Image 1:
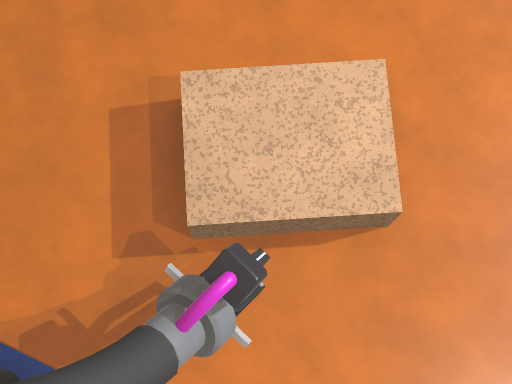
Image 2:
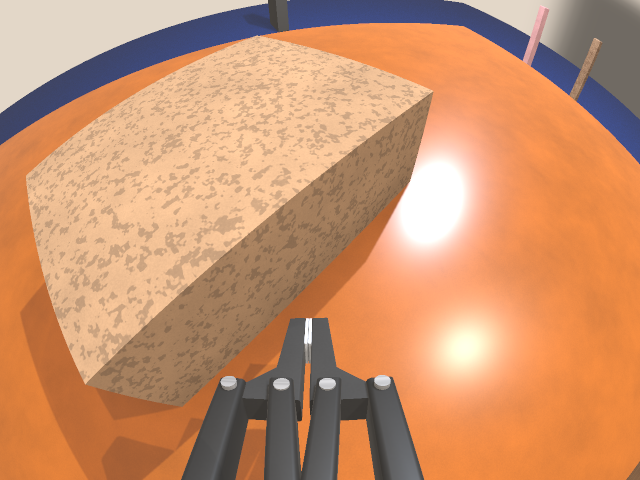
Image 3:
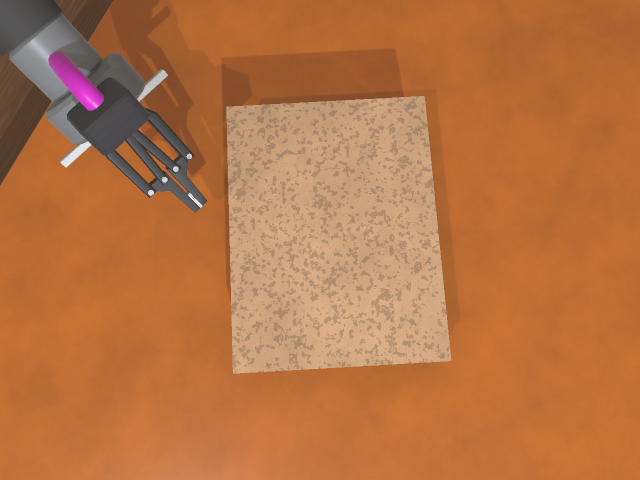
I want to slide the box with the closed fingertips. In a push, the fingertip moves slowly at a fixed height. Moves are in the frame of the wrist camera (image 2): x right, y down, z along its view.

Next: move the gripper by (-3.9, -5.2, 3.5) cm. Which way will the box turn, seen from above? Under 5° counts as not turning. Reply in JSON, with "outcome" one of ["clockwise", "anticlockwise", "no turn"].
{"outcome": "no turn"}
